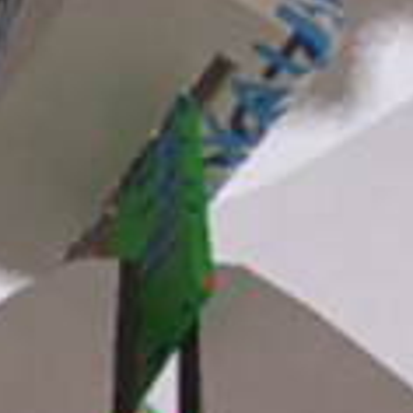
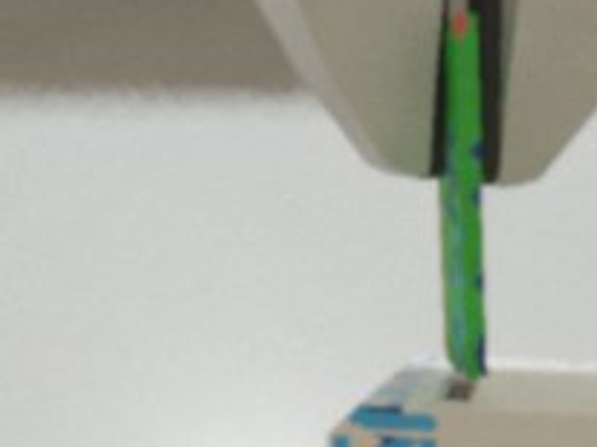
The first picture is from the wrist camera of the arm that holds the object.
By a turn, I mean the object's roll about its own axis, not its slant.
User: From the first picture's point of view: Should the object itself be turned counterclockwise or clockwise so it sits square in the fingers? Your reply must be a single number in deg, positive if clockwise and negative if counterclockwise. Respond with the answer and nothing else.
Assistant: -23

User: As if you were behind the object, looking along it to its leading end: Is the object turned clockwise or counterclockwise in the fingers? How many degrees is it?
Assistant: 23° clockwise

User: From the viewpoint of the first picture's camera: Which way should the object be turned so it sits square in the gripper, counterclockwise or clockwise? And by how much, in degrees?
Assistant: 23° counterclockwise
